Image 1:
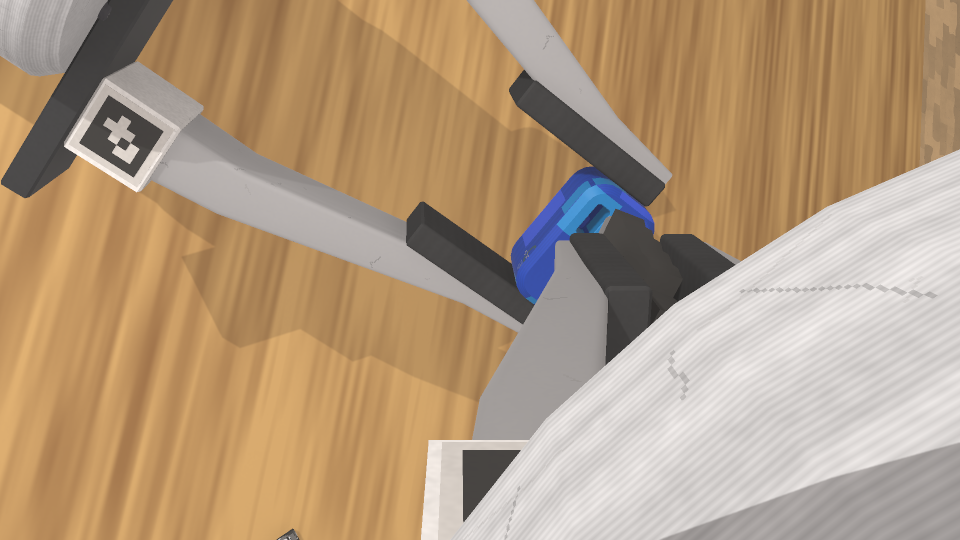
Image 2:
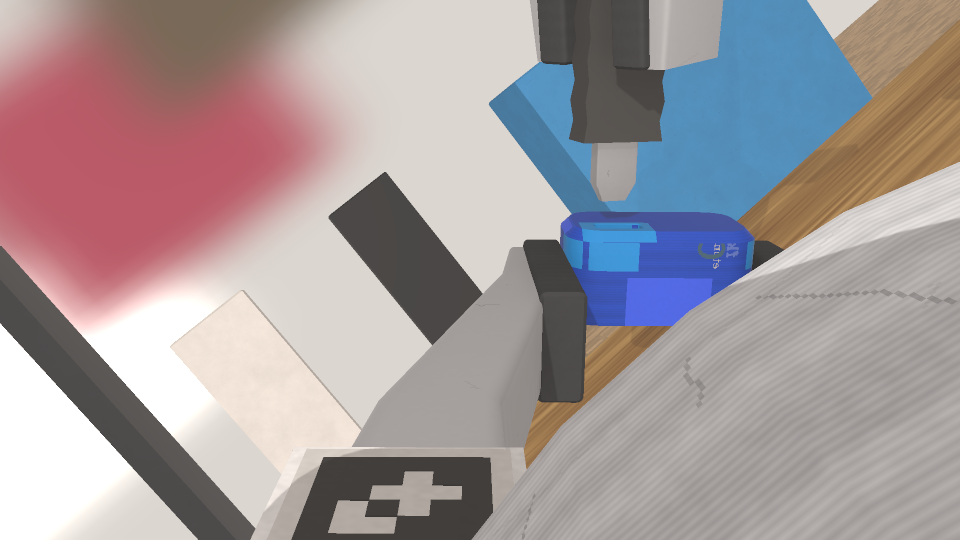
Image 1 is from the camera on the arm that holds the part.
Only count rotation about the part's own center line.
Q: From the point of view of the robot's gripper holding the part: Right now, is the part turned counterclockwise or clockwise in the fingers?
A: Clockwise
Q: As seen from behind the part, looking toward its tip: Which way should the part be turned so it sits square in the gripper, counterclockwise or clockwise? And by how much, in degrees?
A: 21° counterclockwise
